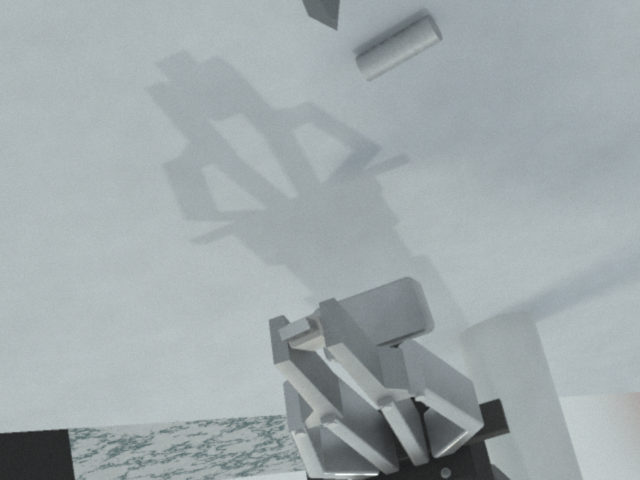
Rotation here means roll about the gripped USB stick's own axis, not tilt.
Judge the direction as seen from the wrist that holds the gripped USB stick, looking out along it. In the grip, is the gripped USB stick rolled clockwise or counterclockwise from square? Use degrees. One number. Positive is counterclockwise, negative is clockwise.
-6
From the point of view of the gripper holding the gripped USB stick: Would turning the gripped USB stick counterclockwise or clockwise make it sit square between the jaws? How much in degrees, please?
Counterclockwise, 6°
